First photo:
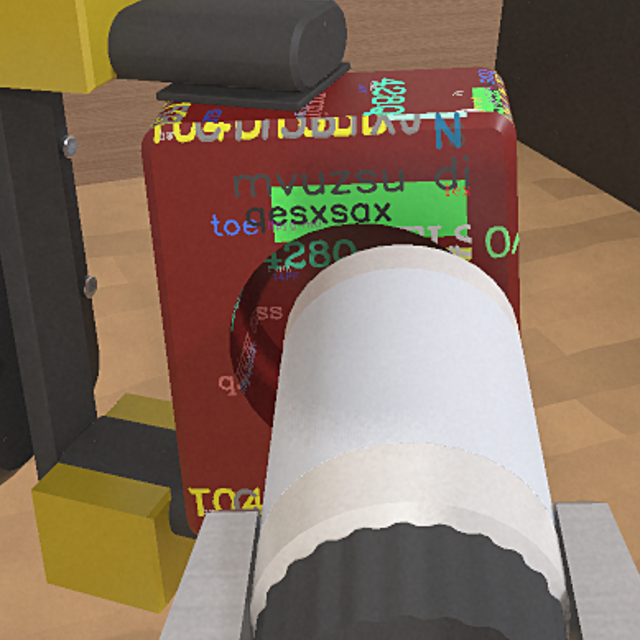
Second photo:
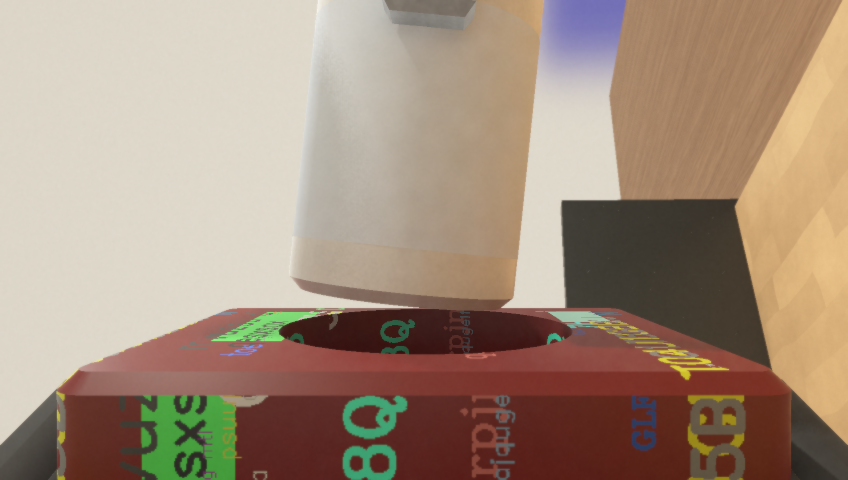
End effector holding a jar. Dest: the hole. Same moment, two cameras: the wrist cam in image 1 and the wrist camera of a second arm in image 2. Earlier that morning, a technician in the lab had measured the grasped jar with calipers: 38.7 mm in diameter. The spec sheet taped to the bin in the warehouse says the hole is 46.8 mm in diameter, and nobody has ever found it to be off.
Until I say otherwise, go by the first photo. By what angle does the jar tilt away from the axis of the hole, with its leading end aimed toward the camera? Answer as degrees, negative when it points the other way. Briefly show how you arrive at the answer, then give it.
If it were straight, the jar would be seen about 32° from end-on
It's seen about 38° from end-on
Its tail end leans 38 - 32 = 6° away from the camera, so its leading end points toward the camera
Final answer: 6

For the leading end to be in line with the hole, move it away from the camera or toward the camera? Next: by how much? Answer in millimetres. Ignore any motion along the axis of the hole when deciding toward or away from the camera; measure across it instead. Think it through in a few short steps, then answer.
The first photo: leading end at (401, 337), hole at (364, 347)
The second photo: leading end at (400, 296), hole at (425, 326)
Let g be the gap along the axis, d the offset away from the first photo's camera, and s the offset to the right in the first photo
s ≈ 6.2 mm
In the first photo it looks -2.1 mm out along the axis: 0.53 g + 0.85 d - 0.03 s = -2.1
In the second photo it looks 5.2 mm out along the axis: 0.99 g - 0.01 d + 0.15 s = 5.2
Solving: g = 4.3 mm, d = -4.9 mm
Final answer: away, 4.9 mm

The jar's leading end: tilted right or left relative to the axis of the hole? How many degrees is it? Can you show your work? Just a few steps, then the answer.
Leading end at (401, 337)
50 mm back along its center line: (409, 591)
If it were straight, that would be at (397, 559)
The difference has a component of 14.1 px right
At about 8.11 px/mm, that's 14.1 / 8.11 = 1.7 mm
Its tail end leans asin(1.7 / 50) = 2° that way, so its leading end points left
Final answer: left, 2°

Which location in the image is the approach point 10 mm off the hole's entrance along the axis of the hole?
(361, 381)

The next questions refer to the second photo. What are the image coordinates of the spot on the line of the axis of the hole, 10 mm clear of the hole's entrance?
(425, 265)

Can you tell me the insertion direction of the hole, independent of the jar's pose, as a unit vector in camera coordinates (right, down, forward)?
[0.00, 1.00, 0.01]

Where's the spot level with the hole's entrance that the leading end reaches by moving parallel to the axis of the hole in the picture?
(400, 320)

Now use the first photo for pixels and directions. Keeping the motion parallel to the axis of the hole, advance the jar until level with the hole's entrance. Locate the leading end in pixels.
(401, 323)

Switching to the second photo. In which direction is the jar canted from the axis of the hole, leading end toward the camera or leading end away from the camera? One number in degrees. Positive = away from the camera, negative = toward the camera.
-1
